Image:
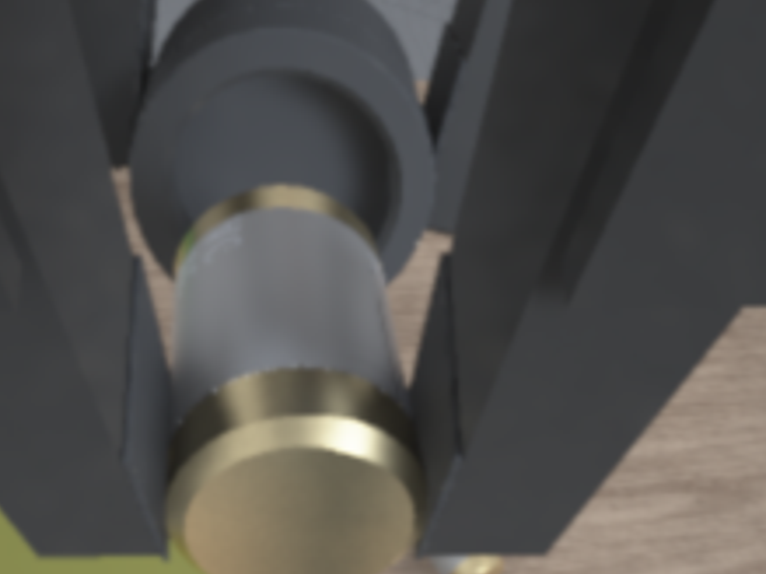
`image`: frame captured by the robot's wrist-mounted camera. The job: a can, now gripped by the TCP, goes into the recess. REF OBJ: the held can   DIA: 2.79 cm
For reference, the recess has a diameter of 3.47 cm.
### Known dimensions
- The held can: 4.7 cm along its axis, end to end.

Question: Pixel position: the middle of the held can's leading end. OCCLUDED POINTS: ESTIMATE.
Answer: (277, 276)

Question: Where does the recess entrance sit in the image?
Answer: (281, 197)

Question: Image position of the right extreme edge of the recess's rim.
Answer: (392, 199)

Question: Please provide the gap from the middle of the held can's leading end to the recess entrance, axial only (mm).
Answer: 24.3 mm

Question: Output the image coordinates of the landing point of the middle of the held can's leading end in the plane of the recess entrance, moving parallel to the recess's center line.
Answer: (278, 194)

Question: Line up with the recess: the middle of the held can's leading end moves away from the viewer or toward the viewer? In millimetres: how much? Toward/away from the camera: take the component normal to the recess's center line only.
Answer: Away, 0.5 mm

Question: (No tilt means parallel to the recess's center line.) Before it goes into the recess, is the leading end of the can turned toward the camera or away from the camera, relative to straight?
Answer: toward

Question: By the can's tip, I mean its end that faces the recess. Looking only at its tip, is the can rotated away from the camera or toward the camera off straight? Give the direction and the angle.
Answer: Toward the camera, 3°

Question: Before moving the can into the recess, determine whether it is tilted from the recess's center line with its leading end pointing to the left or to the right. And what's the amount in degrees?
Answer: Left, 3°
